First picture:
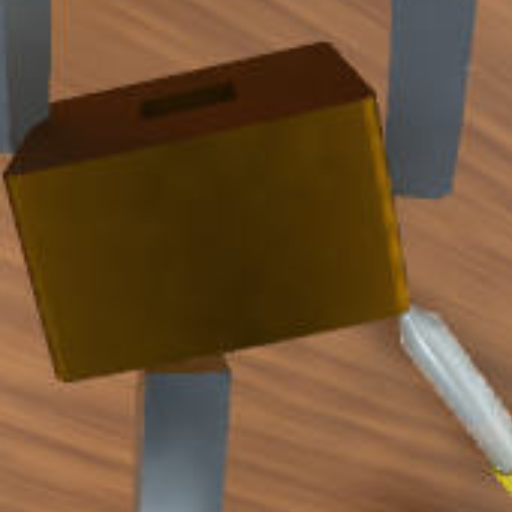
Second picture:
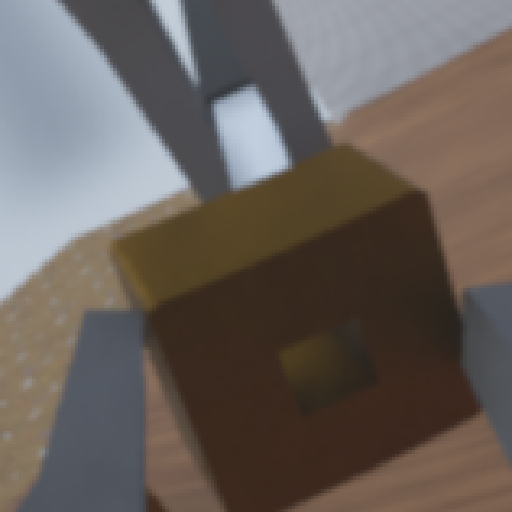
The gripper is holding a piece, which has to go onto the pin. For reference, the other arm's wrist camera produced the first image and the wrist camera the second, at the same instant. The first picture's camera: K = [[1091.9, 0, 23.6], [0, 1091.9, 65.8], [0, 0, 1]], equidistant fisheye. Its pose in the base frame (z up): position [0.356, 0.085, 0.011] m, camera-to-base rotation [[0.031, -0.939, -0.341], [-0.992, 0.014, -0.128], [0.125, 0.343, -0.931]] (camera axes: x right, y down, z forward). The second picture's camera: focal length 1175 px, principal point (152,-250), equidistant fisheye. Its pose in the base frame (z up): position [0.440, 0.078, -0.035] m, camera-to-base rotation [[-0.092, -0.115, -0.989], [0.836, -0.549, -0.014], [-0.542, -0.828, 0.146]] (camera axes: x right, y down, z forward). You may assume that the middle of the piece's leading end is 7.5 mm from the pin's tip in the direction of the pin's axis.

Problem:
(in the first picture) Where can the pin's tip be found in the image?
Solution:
(183,357)
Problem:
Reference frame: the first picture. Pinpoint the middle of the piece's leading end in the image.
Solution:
(227,287)
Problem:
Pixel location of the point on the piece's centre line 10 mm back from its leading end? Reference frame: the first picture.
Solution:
(207,195)
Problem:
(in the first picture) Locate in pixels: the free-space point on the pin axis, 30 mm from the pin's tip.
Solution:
(192,67)
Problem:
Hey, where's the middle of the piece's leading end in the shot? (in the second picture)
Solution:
(268,300)
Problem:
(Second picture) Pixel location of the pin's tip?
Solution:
(290,256)
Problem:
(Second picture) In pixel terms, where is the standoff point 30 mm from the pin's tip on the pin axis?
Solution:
(331,388)
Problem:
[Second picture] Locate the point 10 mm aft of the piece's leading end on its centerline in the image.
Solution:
(297,332)
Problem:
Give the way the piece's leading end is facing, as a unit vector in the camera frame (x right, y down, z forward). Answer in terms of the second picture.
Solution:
[-0.25, 0.04, 0.97]
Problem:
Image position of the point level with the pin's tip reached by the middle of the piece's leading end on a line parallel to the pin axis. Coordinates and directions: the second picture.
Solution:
(261,271)
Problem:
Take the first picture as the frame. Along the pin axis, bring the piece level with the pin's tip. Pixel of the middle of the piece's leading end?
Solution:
(224,355)
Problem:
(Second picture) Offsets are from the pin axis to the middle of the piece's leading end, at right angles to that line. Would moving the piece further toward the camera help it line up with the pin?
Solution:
Yes
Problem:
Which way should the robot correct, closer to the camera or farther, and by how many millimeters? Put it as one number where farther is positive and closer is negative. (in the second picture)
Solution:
-1.0 mm
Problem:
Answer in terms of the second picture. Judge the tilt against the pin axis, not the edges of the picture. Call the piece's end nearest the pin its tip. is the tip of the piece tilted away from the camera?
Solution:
yes
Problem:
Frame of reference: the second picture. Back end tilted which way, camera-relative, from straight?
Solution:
Toward the camera.
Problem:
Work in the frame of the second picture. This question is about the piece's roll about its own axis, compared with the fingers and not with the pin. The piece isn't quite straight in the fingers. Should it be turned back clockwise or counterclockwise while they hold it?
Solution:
It should be turned back clockwise, 17 degrees.
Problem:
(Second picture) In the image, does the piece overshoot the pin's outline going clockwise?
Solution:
Yes.
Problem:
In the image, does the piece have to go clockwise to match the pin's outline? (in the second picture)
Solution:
No.
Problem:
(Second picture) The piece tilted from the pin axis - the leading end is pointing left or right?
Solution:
left
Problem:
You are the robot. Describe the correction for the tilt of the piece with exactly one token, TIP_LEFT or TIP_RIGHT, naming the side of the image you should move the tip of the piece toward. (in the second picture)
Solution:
TIP_RIGHT
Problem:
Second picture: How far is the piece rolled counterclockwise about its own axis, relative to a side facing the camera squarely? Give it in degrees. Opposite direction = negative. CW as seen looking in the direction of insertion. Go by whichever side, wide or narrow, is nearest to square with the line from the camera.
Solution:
-19
